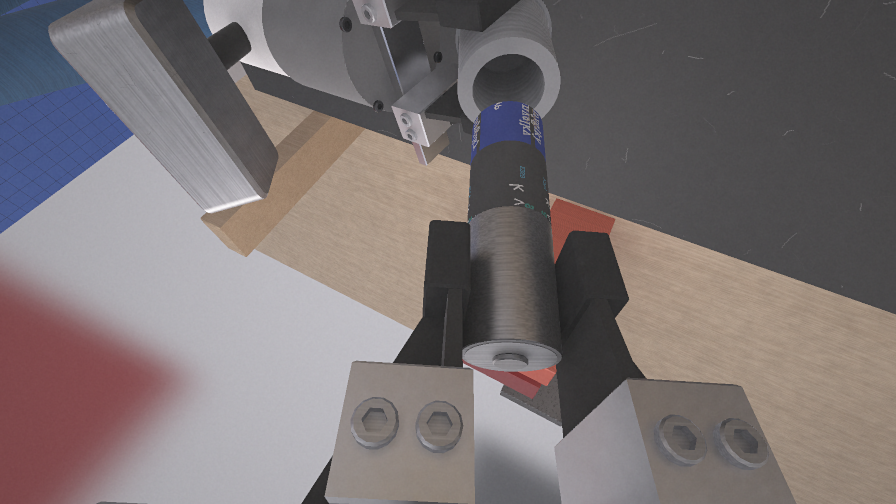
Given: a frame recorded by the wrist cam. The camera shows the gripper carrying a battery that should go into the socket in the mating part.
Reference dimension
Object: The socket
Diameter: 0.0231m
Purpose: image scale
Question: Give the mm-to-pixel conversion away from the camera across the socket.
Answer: 2.9
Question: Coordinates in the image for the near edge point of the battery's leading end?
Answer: [504, 100]
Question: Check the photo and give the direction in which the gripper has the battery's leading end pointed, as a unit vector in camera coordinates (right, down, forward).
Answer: [0.07, -0.84, 0.53]
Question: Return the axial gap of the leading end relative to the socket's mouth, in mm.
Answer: 16.8 mm
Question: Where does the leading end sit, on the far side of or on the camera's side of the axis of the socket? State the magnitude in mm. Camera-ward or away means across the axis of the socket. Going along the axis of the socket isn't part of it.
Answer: Far side, 3.0 mm
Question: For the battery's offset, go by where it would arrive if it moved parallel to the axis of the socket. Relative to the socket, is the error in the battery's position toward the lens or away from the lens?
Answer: Away from the lens
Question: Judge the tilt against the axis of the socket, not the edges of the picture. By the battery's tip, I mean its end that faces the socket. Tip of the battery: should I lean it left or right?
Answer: Left.
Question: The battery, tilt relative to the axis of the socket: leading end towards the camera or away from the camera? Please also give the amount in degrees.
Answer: Towards, 4 degrees
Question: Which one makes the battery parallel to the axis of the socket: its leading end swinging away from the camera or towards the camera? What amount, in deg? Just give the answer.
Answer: Away, 4 degrees
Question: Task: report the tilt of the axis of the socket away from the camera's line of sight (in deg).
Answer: 31 degrees
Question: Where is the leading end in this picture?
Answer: [507, 130]
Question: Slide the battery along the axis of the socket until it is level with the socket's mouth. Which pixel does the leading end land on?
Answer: [504, 98]
